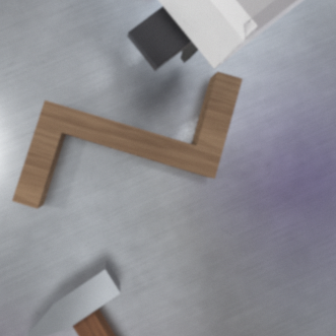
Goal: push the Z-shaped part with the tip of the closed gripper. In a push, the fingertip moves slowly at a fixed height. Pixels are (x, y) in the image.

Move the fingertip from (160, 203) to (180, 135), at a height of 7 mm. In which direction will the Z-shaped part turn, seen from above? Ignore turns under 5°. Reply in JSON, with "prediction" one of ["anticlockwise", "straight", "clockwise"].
{"prediction": "anticlockwise"}
